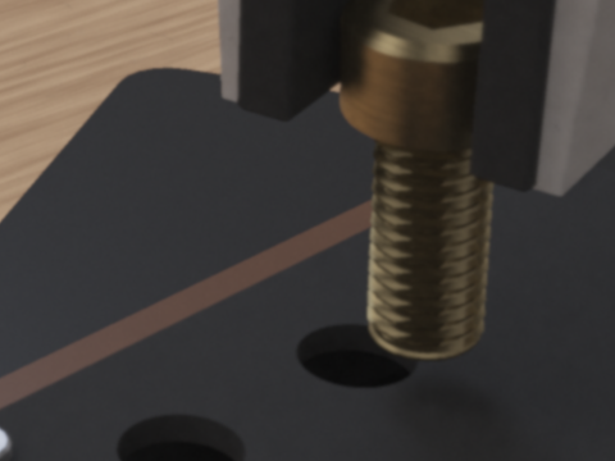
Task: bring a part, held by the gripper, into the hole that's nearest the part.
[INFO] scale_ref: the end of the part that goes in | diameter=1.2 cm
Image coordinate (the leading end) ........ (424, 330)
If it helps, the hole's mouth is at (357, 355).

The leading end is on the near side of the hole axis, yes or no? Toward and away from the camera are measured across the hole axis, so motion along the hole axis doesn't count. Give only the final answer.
Yes

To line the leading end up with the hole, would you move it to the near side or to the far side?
Far side

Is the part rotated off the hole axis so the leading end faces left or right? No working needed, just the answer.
Right

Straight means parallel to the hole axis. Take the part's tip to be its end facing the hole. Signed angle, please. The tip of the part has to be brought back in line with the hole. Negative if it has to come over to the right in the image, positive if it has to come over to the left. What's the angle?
2°

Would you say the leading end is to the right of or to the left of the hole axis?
Right

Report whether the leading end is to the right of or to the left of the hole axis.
Right

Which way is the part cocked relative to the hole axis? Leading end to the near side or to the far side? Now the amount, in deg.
Far side, 4 degrees

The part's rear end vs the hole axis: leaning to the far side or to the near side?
Near side

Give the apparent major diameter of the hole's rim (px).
122 px

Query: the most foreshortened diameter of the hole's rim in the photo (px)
63 px

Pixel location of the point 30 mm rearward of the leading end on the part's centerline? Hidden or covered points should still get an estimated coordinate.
(438, 76)

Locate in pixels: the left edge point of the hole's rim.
(296, 349)

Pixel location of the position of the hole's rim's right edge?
(418, 361)

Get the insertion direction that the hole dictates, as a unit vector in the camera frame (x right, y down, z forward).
[0.02, 0.87, 0.49]

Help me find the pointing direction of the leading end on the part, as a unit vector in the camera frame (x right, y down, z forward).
[0.08, 0.84, 0.54]

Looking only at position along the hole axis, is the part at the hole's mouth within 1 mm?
No

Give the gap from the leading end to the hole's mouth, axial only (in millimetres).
5.9 mm

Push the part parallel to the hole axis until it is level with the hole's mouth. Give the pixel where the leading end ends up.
(419, 378)
